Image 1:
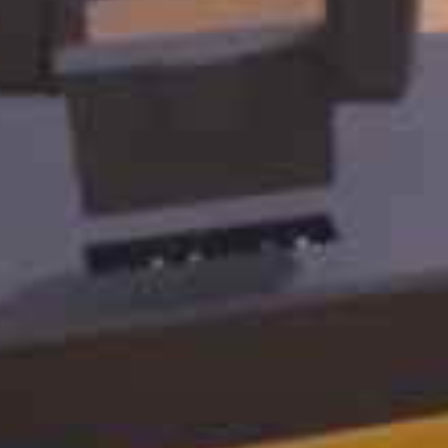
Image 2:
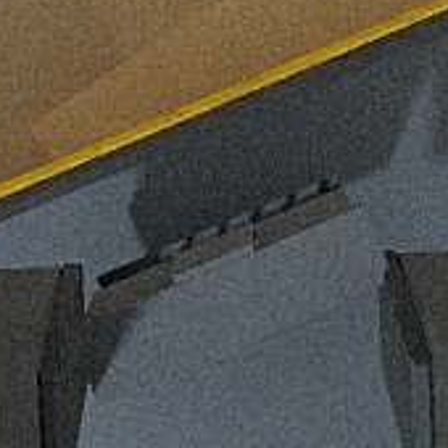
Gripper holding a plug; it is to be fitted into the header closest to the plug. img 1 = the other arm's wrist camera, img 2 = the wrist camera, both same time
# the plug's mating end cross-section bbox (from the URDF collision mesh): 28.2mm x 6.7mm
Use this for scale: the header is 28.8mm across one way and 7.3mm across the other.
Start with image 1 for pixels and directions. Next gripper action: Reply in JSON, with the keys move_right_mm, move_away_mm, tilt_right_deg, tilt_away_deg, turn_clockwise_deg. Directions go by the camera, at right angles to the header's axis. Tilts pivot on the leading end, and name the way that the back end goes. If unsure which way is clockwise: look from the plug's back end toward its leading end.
{"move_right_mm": 0.0, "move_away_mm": 0.0, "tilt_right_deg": 0, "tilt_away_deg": 0, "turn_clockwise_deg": 0}
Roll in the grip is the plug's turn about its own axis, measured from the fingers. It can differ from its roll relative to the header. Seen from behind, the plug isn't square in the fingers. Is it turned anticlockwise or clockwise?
anticlockwise
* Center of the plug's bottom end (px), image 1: (207, 190)
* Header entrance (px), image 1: (212, 243)
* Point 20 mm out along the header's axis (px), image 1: (198, 81)
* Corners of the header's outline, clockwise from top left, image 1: (81, 245), (328, 212), (342, 240), (88, 276)
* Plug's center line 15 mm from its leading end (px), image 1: (197, 65)
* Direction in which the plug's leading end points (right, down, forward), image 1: [0.00, 0.85, 0.53]
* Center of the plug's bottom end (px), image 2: (230, 269)
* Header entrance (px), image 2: (229, 257)
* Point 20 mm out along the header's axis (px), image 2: (231, 296)
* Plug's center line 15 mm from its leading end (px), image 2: (231, 300)
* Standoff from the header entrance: 6.8 mm
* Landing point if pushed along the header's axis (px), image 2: (229, 257)
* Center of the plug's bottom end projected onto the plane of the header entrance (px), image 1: (212, 243)
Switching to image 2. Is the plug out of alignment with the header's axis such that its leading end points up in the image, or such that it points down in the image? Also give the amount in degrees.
0°
